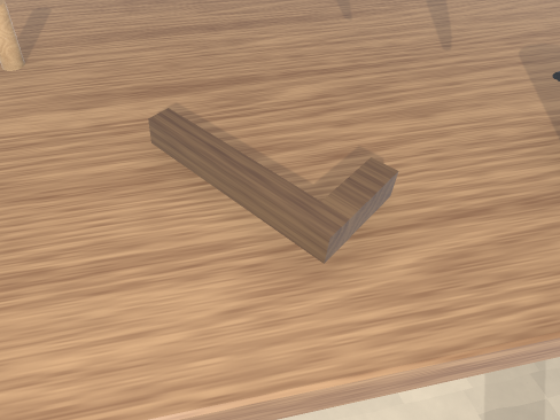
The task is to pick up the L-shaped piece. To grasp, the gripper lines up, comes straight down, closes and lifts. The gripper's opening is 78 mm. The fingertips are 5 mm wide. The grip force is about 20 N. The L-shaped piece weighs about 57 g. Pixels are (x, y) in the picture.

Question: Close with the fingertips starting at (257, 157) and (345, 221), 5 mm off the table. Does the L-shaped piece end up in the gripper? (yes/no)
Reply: no
